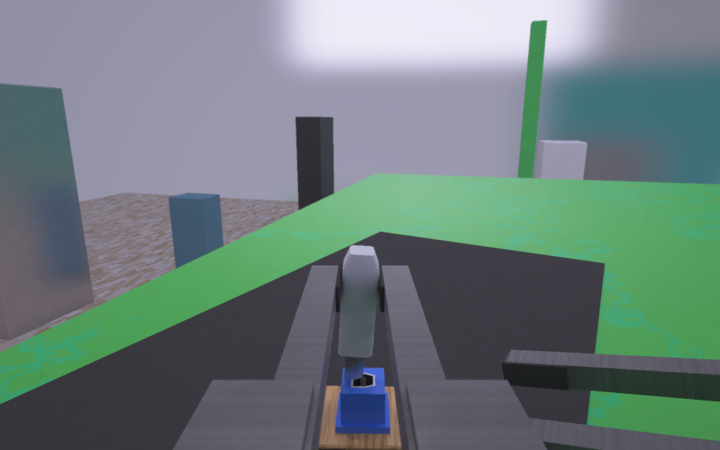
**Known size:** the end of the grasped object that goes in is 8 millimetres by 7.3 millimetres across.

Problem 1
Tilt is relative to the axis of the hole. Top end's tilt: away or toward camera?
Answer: toward
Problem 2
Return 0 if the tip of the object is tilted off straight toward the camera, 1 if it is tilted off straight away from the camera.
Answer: 1
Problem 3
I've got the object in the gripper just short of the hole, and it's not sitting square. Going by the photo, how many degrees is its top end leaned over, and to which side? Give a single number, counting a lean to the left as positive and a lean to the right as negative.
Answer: -4°
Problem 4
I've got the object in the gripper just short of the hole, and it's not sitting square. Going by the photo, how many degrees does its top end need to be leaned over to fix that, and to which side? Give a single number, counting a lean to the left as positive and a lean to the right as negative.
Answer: 4°
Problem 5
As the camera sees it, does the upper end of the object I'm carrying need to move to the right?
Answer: No
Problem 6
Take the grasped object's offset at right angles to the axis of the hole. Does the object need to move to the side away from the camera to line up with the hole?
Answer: No
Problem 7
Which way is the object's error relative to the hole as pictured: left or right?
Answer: Left
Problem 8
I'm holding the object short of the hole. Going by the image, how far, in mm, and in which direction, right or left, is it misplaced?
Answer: 3.8 mm, left
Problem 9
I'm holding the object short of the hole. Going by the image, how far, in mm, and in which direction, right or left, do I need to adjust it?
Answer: 3.8 mm, right
